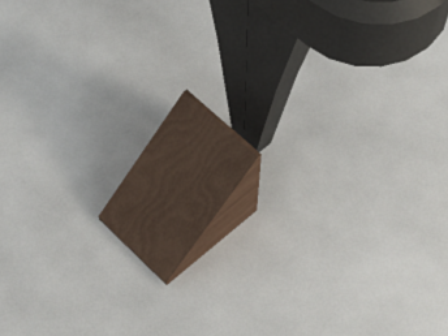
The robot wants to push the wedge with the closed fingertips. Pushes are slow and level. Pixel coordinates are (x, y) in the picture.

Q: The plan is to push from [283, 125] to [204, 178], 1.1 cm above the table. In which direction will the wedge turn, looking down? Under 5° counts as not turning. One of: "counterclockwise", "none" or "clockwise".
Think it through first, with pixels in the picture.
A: In the picture, it goes mostly left.
The center of mass is at [190, 186]. Projected to the push's height, it's at [190, 191].
The push's line passes through the center of mass.
Pushing left, through the center of mass, slides it with almost no turn.
Answer: none
